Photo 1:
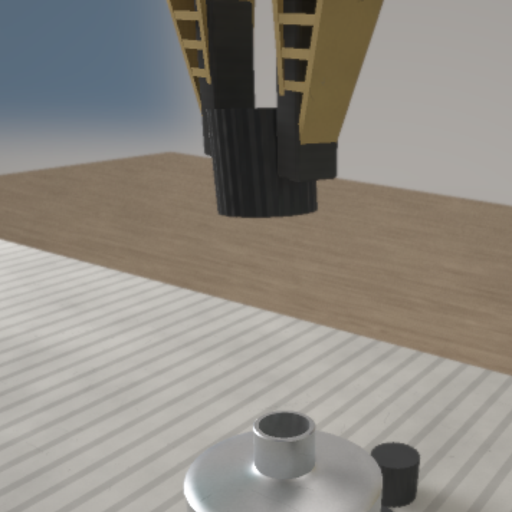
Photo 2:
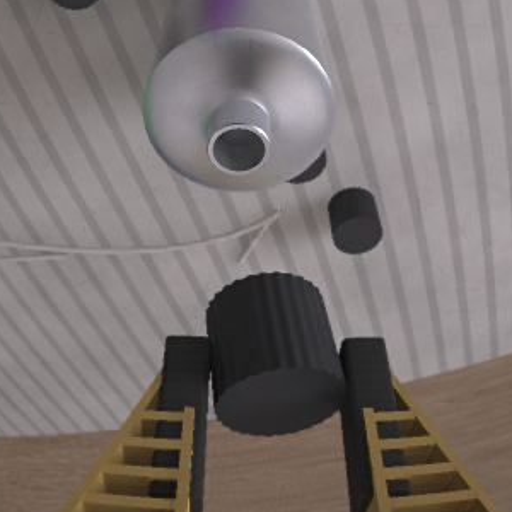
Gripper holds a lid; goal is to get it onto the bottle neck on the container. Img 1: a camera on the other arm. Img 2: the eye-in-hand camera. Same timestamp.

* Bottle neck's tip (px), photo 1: [284, 424]
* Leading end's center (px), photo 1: [268, 211]
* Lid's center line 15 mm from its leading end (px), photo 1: [263, 147]
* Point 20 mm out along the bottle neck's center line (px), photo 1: [283, 362]
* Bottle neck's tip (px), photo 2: [238, 150]
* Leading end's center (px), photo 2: [264, 312]
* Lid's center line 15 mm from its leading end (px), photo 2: [275, 368]
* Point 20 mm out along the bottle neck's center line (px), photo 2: [238, 194]
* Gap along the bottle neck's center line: 60 mm
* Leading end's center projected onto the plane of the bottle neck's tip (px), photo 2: [259, 150]
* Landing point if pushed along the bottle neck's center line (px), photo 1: [273, 416]
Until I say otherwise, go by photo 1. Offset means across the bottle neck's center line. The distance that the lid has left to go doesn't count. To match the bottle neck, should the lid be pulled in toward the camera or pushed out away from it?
Pulled in
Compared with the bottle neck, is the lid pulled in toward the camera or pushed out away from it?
Pushed out
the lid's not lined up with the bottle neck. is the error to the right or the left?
to the left
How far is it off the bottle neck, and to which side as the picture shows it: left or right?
3 mm to the left
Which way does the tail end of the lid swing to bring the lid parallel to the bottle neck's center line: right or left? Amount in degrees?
3.2 degrees right
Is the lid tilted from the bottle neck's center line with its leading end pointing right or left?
Right
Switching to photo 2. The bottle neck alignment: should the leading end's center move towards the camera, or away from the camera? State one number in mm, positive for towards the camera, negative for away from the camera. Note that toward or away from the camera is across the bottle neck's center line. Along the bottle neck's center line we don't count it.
0
